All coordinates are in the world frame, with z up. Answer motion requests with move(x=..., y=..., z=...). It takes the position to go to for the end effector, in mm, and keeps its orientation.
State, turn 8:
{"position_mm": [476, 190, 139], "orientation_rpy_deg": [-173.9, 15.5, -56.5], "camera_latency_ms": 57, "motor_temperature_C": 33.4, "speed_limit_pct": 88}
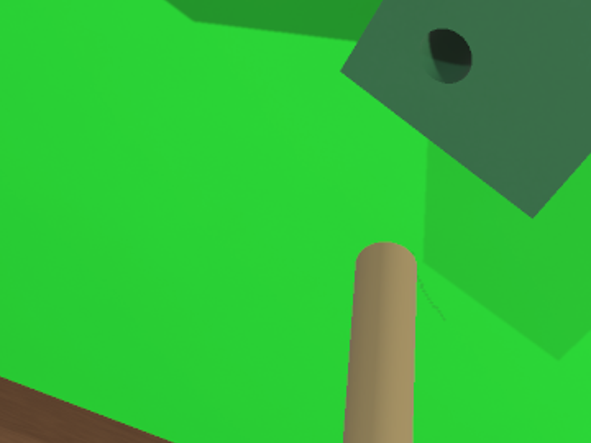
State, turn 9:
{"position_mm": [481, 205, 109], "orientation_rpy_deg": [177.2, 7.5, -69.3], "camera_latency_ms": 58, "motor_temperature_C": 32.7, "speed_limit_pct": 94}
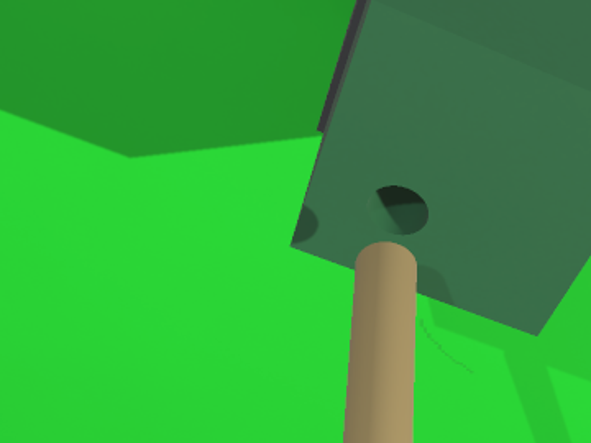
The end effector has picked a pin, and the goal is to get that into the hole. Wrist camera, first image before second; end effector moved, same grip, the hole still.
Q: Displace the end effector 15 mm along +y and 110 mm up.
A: move(x=481, y=220, z=219)
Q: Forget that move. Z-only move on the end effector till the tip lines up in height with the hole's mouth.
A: move(x=481, y=205, z=100)
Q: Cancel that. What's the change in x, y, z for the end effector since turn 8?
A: [5, 15, -30]
